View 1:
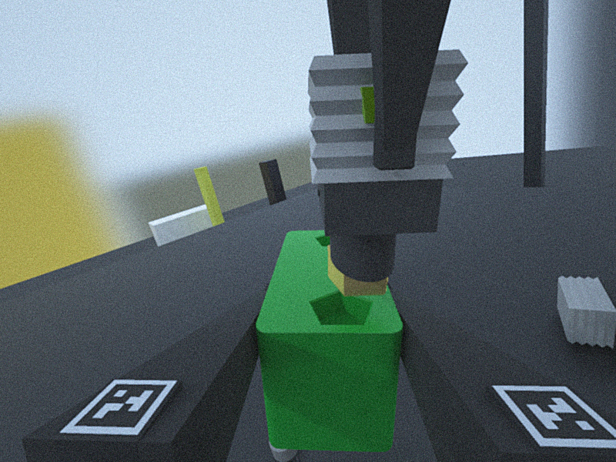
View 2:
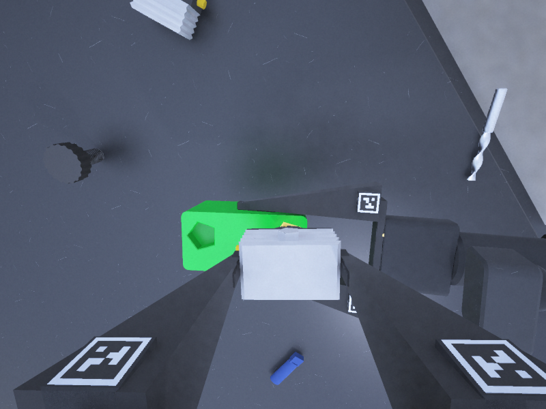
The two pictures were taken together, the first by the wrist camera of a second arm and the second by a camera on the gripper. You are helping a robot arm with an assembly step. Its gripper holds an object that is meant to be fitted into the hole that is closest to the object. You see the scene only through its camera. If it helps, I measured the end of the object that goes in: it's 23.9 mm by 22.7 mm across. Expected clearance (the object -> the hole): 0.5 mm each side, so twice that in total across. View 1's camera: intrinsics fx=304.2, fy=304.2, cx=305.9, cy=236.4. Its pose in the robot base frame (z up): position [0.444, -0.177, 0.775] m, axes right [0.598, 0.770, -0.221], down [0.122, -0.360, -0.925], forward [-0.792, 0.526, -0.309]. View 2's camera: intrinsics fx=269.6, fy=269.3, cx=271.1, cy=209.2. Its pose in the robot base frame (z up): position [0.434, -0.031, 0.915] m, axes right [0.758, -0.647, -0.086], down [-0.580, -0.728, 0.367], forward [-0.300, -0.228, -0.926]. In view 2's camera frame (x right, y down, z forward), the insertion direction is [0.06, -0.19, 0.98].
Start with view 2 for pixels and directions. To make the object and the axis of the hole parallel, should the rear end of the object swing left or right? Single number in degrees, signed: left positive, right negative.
0
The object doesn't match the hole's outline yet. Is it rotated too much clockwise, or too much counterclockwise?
It's rotated too much counterclockwise.
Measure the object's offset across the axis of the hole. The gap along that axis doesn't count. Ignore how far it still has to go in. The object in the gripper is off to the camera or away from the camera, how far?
To the camera, 7.0 mm.
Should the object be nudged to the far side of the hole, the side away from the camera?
Yes
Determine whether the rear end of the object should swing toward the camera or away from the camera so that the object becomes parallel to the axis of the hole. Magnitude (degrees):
0°
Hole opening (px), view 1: (341, 307)
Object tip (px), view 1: (359, 282)
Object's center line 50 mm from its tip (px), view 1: (363, 147)
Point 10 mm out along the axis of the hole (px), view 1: (341, 285)
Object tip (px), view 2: (288, 235)
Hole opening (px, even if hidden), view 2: (288, 239)
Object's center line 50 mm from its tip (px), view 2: (289, 258)
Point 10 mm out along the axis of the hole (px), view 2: (288, 243)
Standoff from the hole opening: 11.4 mm
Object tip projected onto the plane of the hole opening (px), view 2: (288, 231)
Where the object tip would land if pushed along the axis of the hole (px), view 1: (359, 307)
